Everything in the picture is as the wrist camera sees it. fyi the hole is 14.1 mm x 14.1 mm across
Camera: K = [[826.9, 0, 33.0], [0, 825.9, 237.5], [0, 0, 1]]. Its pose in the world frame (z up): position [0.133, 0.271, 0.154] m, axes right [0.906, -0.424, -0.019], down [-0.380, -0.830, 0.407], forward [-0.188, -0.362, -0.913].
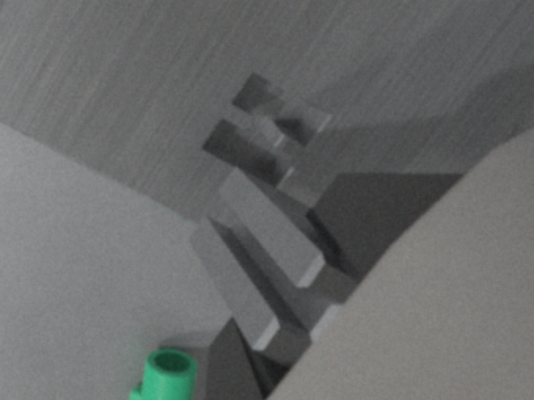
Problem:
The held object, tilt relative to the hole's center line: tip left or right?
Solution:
left
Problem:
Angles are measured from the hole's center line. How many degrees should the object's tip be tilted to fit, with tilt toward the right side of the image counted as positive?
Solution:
2°
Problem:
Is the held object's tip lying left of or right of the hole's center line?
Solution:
left
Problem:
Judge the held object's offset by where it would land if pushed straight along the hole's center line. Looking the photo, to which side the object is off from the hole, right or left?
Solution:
Left
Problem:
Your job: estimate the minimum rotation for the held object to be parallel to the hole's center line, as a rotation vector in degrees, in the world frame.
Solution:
[3, -4, 0]
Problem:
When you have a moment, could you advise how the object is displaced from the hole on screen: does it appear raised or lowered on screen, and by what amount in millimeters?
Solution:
Lowered, 9.9 mm
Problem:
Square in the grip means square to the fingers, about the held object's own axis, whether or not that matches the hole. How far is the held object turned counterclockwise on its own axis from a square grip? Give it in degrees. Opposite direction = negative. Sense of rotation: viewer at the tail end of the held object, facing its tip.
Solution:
0
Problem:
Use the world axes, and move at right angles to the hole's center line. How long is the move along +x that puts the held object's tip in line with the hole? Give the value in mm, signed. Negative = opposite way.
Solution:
8.2
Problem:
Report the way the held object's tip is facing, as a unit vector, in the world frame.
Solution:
[-0.07, -0.05, -1.00]
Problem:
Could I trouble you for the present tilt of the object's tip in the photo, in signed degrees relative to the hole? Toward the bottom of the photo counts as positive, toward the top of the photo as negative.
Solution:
+4°
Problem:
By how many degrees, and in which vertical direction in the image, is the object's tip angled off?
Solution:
4° down
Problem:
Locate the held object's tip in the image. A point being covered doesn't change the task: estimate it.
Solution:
(246, 221)
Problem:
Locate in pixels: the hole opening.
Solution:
(264, 133)
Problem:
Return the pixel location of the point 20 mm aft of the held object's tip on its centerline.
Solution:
(289, 273)
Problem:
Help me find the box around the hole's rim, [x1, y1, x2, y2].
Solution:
[207, 72, 323, 190]
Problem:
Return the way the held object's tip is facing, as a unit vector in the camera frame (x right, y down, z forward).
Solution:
[-0.02, -0.34, 0.94]
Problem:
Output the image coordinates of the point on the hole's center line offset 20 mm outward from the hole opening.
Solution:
(300, 176)
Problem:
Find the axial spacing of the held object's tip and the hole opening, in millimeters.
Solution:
12.3
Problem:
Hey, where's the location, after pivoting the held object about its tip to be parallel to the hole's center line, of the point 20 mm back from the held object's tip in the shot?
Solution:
(281, 284)
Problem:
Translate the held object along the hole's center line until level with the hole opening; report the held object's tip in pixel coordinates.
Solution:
(230, 192)
